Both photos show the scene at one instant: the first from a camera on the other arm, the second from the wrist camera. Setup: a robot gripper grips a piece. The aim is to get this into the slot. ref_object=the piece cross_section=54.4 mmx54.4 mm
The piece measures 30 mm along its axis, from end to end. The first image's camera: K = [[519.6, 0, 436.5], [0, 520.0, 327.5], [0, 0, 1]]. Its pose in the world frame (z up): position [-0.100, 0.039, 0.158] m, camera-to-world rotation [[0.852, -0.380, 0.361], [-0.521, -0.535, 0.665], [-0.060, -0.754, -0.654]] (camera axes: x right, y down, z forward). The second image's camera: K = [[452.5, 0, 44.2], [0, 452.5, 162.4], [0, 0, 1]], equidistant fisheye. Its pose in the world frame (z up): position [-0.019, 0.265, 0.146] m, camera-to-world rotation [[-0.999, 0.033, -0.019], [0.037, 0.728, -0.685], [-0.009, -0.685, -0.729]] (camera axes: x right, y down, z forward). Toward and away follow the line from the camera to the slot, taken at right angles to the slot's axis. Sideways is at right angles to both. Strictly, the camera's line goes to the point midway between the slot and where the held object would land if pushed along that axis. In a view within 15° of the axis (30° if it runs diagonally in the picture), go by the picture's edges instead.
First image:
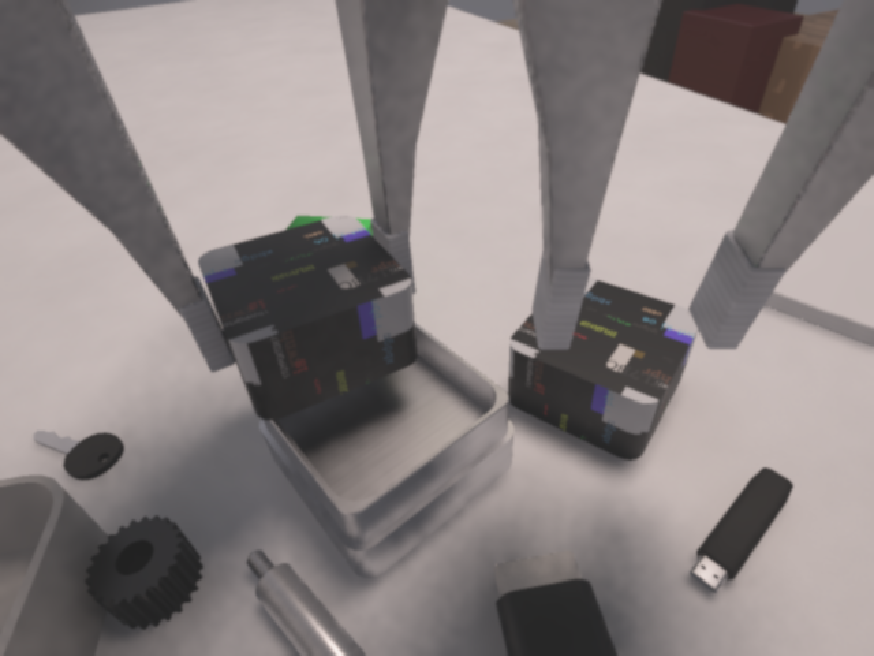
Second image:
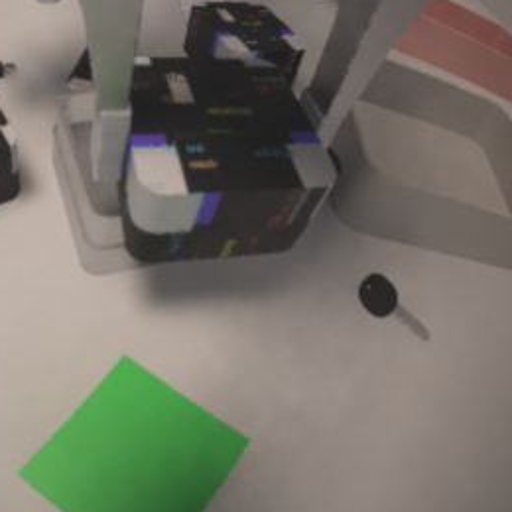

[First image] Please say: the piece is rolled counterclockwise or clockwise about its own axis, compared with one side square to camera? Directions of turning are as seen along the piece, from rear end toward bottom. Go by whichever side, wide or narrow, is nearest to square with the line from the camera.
counterclockwise

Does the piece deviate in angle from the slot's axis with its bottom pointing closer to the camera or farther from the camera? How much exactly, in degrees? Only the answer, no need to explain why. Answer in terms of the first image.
closer, 0.8°

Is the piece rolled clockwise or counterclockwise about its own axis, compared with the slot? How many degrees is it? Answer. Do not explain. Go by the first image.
clockwise, 10.5°

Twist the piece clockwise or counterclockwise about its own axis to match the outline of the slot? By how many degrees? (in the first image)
counterclockwise, 10.5°

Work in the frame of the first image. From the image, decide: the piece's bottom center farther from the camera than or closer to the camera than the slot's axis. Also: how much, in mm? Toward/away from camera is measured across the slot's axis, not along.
farther, 25.3 mm

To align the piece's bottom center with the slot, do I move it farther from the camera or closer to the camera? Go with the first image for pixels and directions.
closer

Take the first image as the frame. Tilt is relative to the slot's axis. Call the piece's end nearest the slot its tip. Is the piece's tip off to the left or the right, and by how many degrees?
The left, 1.7°

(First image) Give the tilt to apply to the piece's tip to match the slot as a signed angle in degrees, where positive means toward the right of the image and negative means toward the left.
+1.7°
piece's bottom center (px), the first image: (318, 342)
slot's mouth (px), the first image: (377, 393)
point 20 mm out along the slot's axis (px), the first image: (368, 348)
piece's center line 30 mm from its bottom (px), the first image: (300, 269)
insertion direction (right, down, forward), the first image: [0.06, 0.75, 0.65]
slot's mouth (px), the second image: (155, 137)
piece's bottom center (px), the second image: (200, 185)
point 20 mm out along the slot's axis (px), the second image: (164, 94)
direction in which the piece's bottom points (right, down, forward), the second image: [0.04, 0.68, 0.73]
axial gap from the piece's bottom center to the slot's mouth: 5.7 mm
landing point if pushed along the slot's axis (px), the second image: (196, 196)
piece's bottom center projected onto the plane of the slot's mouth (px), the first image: (321, 354)

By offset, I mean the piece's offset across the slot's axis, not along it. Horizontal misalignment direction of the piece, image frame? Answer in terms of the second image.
right
